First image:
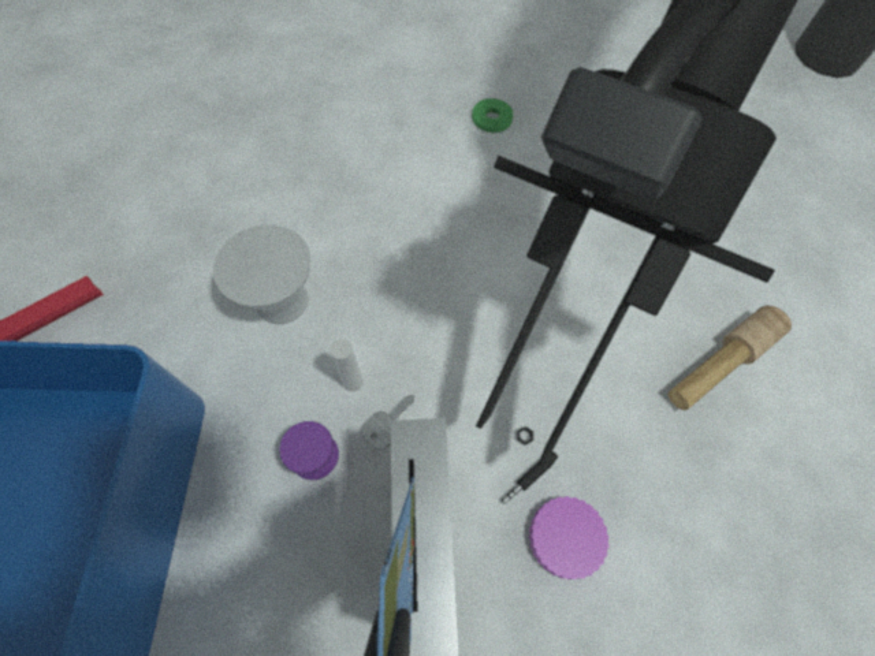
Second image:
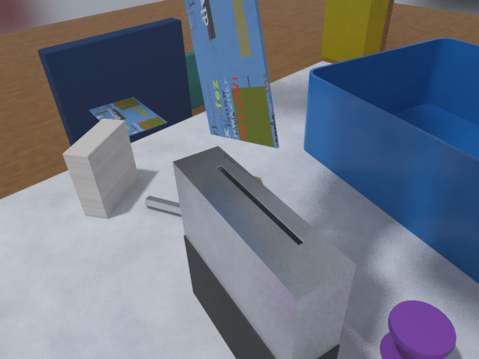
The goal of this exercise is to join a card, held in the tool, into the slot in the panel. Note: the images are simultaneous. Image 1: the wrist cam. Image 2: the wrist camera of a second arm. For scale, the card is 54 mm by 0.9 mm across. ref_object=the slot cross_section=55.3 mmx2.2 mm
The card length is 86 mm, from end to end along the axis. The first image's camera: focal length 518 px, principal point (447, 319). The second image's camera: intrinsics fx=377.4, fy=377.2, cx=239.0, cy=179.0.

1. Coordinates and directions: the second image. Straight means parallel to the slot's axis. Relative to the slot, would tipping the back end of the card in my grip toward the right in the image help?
Yes
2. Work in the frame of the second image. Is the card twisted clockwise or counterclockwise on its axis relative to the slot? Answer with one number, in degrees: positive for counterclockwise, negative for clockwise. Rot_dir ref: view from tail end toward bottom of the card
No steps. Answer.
-4
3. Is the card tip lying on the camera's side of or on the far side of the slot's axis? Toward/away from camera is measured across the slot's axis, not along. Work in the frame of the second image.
Far side
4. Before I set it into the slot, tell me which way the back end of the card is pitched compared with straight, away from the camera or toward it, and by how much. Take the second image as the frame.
Away from the camera by 20°
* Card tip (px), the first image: (411, 557)
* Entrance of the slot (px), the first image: (412, 530)
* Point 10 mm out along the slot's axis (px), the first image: (412, 528)
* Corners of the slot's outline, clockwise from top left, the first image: (408, 459), (413, 459), (417, 610), (411, 611)
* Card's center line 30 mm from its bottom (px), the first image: (404, 595)
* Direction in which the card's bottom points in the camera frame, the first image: [0.00, 0.09, 1.00]
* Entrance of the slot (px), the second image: (254, 199)
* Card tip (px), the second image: (239, 140)
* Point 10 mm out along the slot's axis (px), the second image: (254, 178)
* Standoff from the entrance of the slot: 21.6 mm
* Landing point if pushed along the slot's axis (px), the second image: (240, 186)
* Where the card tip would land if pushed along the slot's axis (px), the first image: (413, 559)
